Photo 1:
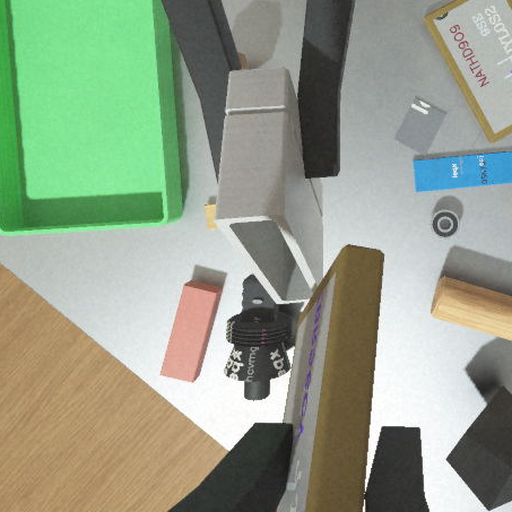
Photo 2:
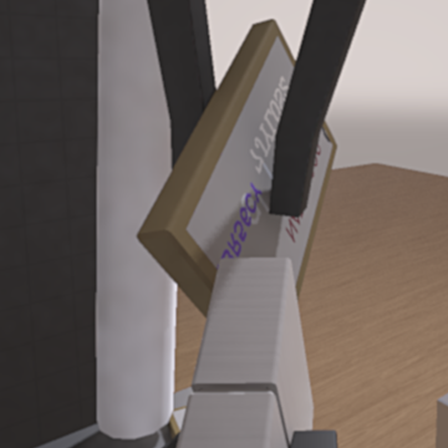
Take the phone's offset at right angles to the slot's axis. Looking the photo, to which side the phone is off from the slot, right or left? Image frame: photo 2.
Left
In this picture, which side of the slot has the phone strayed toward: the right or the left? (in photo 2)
It has strayed toward the left.
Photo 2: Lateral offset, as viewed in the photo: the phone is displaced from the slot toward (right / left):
Left
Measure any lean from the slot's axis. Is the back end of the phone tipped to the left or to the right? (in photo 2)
right
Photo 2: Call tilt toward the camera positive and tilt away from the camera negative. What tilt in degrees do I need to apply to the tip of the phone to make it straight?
+3.2°
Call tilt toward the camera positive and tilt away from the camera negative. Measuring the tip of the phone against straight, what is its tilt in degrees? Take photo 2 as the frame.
-3.2°
